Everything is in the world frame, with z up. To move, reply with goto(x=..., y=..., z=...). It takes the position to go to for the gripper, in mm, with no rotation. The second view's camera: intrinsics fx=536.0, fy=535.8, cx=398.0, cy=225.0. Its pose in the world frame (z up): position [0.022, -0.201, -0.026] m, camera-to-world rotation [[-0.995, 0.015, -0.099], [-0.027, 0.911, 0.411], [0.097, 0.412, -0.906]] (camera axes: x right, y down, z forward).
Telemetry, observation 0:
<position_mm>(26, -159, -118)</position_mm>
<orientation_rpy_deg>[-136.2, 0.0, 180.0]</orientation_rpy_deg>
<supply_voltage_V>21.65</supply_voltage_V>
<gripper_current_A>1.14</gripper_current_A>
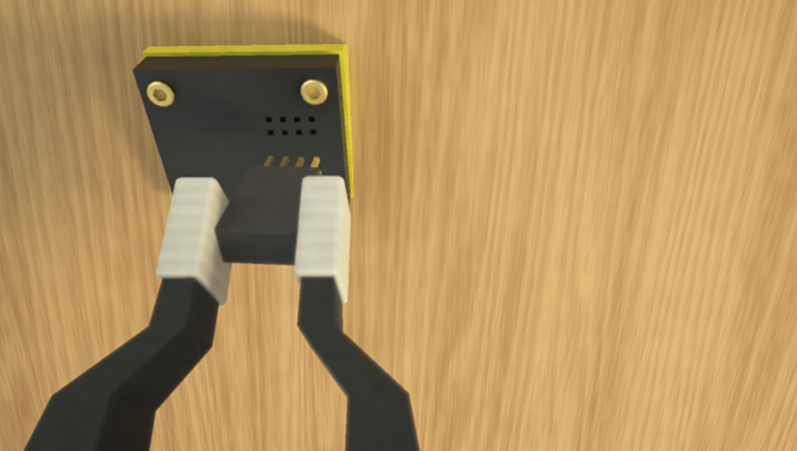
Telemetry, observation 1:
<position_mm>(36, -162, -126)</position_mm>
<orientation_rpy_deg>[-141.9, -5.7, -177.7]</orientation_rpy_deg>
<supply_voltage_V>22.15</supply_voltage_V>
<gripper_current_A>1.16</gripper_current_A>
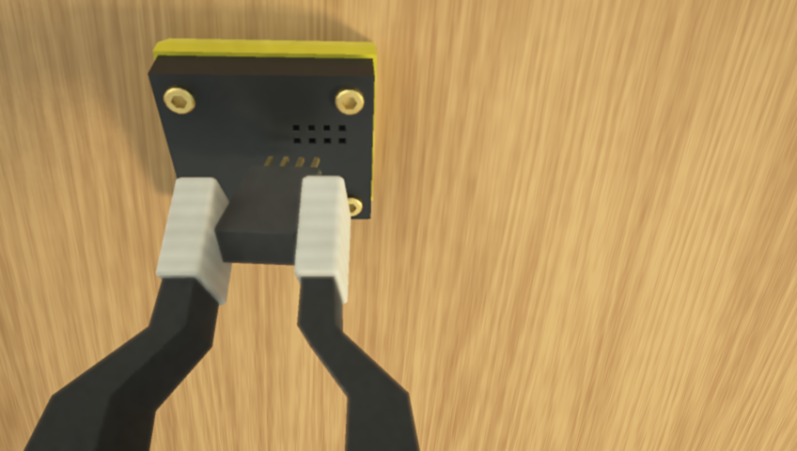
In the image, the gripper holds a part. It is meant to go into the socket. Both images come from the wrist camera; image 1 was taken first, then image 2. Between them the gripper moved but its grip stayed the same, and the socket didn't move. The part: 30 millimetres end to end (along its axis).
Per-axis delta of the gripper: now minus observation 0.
(10, -3, -8)

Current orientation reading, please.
[-141.9, -5.7, -177.7]
